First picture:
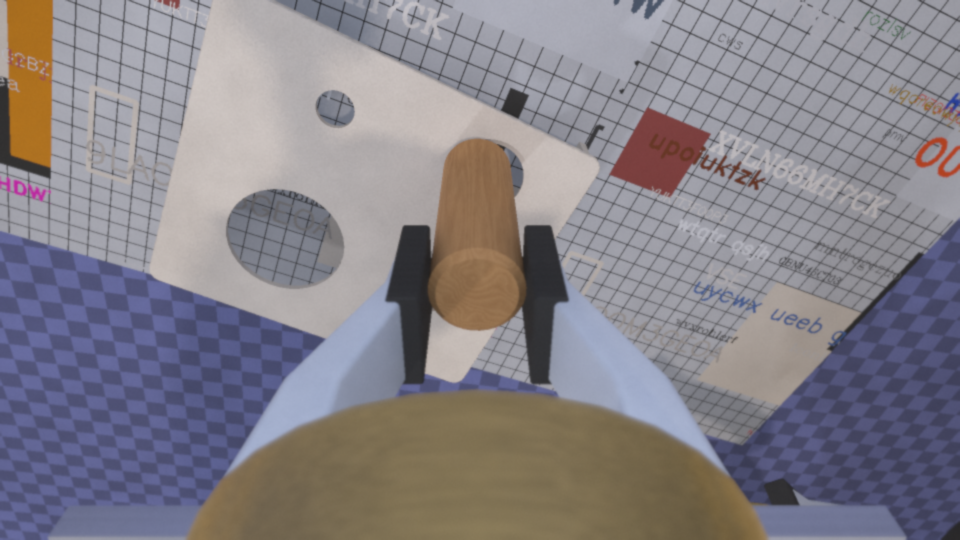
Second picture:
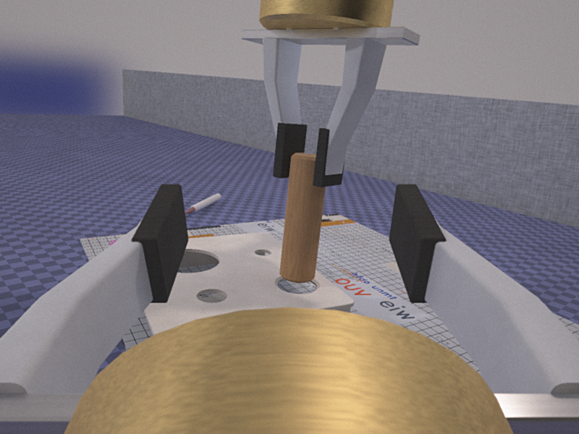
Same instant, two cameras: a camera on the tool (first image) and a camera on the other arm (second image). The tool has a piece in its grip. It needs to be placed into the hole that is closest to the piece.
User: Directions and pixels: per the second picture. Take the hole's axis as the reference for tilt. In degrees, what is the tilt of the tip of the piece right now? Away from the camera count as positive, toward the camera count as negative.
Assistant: -3°
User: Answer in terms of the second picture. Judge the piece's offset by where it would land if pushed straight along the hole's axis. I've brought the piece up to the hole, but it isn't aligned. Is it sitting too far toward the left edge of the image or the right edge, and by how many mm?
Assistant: The left edge, 0.7 mm
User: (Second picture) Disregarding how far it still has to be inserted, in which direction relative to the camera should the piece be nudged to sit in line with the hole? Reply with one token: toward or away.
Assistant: toward
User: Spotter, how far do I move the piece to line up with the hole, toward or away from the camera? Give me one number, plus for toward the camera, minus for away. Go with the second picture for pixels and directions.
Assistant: +6.3 mm
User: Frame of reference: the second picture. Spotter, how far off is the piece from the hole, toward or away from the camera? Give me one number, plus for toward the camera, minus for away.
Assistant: -6.3 mm
